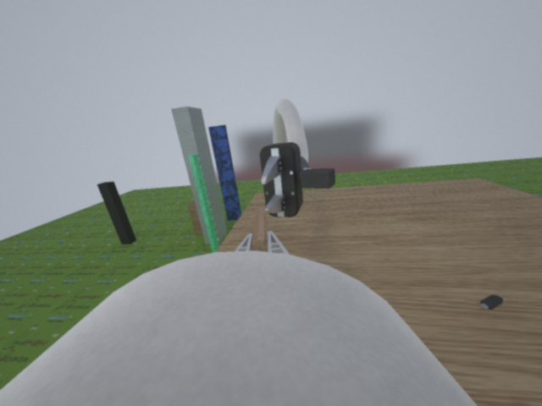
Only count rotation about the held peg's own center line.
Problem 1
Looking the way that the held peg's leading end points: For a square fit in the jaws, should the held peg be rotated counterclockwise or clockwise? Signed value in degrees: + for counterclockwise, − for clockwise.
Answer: 13.1
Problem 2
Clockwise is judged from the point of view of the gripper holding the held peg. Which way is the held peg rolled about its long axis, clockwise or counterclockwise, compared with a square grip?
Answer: clockwise
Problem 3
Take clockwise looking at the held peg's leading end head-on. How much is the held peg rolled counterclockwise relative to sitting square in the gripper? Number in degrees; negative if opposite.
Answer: 13.1
